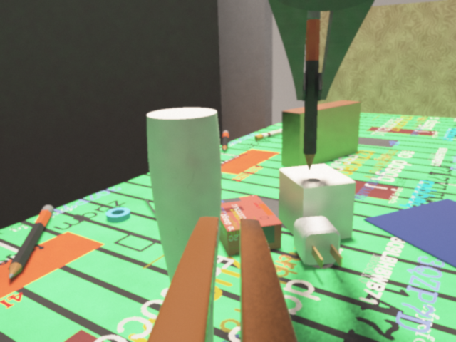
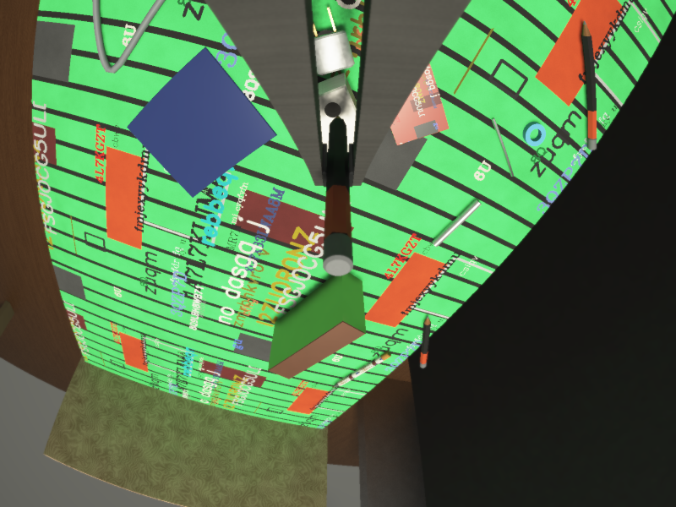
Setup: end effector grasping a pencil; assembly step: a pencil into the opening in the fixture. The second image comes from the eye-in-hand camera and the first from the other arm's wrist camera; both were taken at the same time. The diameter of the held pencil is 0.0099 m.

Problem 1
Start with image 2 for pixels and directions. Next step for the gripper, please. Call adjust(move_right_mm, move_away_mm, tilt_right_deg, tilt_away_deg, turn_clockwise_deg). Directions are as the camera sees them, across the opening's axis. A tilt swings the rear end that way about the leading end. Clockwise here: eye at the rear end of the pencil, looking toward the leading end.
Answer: adjust(-3.3, -2.1, 0, -6, 0)
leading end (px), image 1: [309, 170]
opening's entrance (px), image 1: [313, 180]
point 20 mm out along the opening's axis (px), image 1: [314, 154]
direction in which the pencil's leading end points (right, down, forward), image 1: [0.02, 0.98, 0.20]
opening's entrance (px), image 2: [332, 110]
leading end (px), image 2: [337, 116]
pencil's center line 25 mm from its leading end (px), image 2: [337, 133]
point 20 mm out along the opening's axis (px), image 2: [332, 119]
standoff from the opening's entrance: 7.1 mm
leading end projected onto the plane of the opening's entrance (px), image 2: [337, 113]
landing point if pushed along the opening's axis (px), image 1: [309, 179]
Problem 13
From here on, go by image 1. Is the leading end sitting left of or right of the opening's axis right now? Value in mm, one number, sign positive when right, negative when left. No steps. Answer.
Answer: -3.4
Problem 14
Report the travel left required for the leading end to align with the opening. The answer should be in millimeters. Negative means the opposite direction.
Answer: -3.4
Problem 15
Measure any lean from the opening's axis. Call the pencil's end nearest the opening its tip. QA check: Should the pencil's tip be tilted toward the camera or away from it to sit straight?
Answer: The tip should be tilted 5.7° away from the camera.
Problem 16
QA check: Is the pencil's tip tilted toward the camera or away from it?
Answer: The tip is tilted 5.7° toward the camera.
